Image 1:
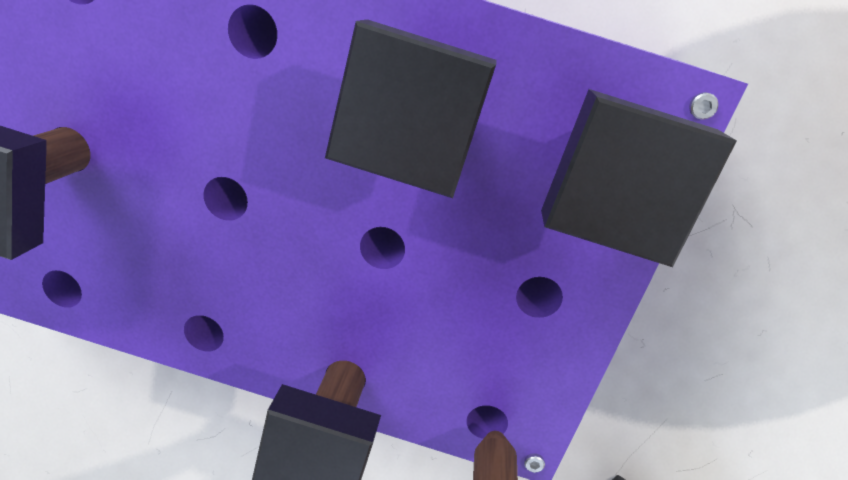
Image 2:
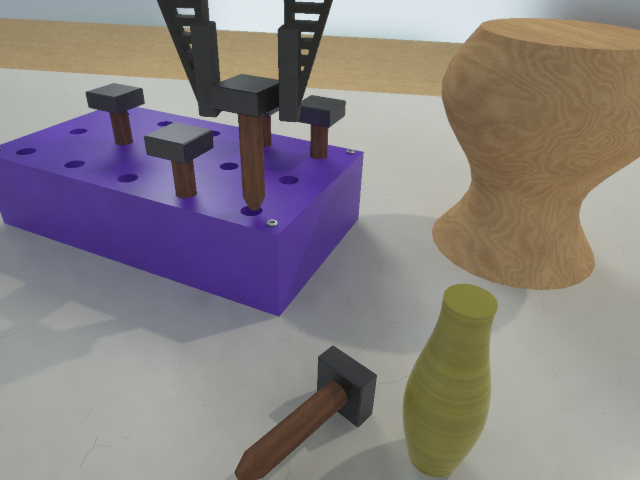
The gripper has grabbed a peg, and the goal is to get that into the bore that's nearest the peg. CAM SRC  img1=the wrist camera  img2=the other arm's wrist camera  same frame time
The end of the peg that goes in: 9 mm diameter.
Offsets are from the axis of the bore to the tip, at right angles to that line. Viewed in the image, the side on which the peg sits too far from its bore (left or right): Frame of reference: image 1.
Right
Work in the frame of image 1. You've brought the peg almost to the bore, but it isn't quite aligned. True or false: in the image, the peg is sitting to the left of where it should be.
False
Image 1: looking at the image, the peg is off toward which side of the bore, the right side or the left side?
the right side
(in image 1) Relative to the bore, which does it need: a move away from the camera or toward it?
toward
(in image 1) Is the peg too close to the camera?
No.
